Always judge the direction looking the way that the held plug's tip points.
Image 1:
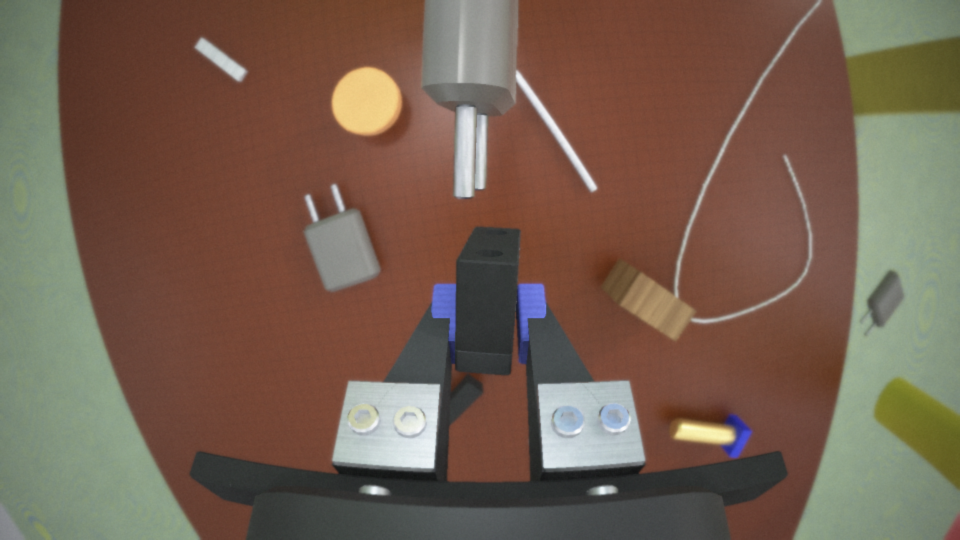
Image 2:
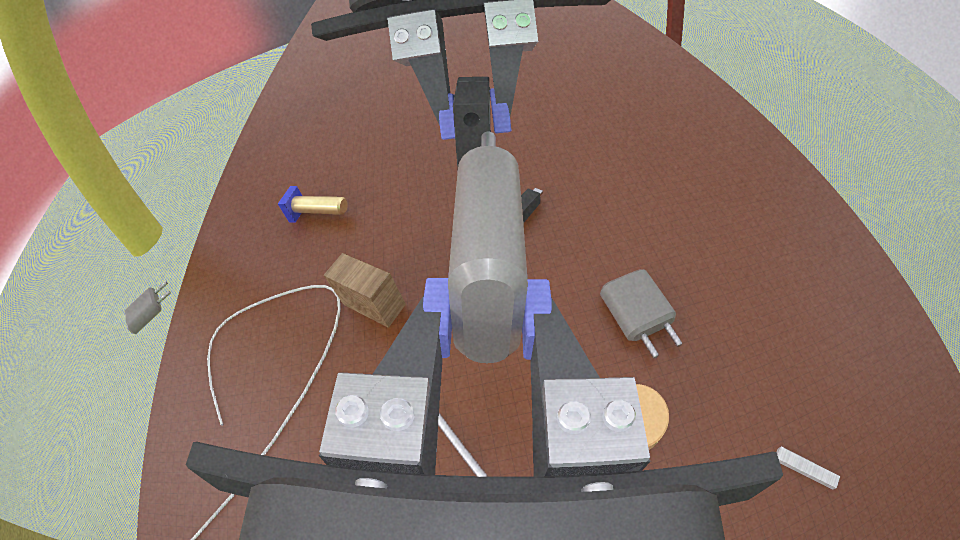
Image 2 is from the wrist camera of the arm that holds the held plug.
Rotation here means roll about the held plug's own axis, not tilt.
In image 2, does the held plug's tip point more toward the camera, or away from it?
away
